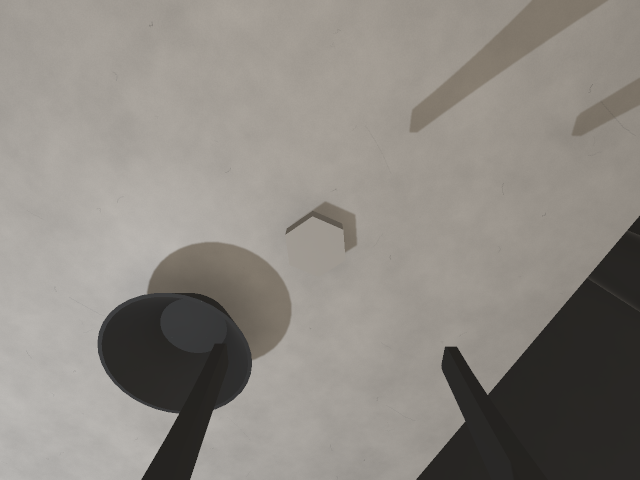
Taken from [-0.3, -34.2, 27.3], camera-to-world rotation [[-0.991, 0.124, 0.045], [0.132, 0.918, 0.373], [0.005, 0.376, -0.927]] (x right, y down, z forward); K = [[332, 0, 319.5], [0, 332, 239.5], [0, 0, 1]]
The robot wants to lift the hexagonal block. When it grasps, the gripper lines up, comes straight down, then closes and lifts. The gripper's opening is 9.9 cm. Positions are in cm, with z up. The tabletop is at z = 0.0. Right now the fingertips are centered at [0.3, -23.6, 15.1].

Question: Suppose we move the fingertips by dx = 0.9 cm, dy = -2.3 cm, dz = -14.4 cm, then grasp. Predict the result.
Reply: It slips out as the fingers close.
